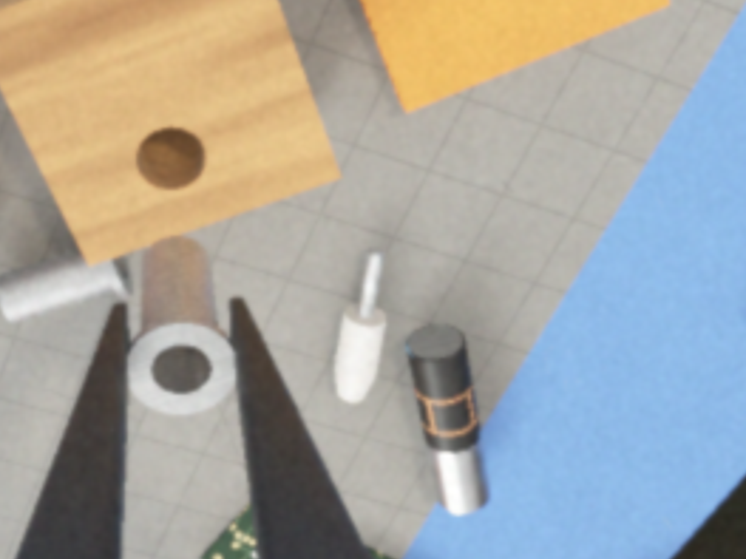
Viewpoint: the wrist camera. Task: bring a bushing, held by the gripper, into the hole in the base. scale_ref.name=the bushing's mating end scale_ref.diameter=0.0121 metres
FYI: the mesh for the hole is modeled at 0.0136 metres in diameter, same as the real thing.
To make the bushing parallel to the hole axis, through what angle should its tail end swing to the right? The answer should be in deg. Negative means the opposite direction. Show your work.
Leading end at [176, 266]
20 mm back along its center line: [179, 336]
If it were straight, that would be at [179, 336]
The difference has a component of 0.0 px to the right
At about 6.55 px/mm, that's 0.0 / 6.55 = 0.0 mm
Its tail end leans asin(0.0 / 20) = 0° that way
=> 0
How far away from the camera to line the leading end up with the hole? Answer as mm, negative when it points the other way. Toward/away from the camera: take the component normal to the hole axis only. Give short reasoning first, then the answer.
Leading end at [176, 266], hole at [171, 158]
Gap along the axis ≈ 29.6 mm
Pushed straight in, it lands at [171, 185]
Its miss has a component of 26.4 px further from the camera
Scale that way ≈ 4.6 px/mm
Offset = 26.4 / 4.6 = 5.7 mm
=> -5.7
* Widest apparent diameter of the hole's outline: 70 px
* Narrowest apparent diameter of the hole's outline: 63 px
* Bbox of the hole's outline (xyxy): [135, 126, 206, 190]
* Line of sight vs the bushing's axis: 32°
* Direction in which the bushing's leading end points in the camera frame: [-0.03, -0.42, 0.90]
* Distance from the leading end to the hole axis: 5.7 mm
